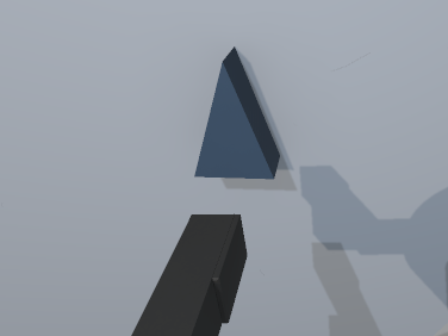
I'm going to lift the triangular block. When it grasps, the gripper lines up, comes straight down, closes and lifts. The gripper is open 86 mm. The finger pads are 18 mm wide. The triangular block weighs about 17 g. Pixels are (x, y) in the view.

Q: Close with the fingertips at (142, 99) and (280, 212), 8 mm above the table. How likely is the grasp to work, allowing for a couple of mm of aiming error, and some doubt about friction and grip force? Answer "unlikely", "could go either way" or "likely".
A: could go either way
